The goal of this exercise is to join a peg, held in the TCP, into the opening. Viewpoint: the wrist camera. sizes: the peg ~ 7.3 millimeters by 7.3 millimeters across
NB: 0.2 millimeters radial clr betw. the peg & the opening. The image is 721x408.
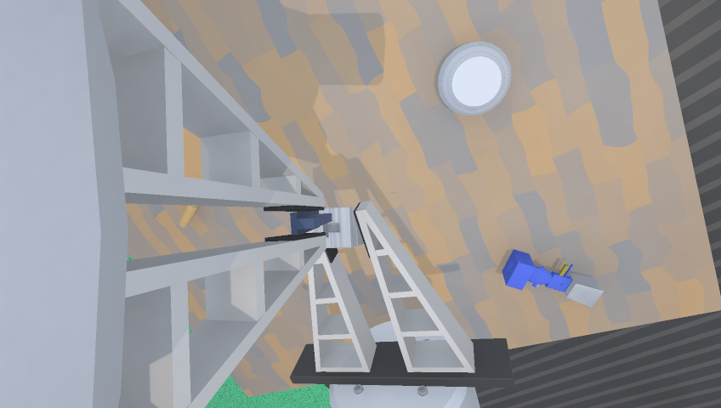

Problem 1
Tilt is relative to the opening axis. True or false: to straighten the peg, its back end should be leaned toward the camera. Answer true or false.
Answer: false

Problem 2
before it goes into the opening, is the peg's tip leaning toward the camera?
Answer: no

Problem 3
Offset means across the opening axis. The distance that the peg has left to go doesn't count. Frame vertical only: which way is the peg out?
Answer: Toward the top

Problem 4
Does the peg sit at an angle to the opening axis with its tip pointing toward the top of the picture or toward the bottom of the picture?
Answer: up

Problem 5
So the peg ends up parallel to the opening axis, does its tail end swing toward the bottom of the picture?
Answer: no

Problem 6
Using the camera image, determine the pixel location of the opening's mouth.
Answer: (330, 227)

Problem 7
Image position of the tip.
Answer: (323, 217)

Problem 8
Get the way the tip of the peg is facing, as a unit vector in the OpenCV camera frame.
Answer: [0.12, -0.03, 0.99]

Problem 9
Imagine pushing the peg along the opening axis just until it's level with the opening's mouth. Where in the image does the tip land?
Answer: (328, 217)
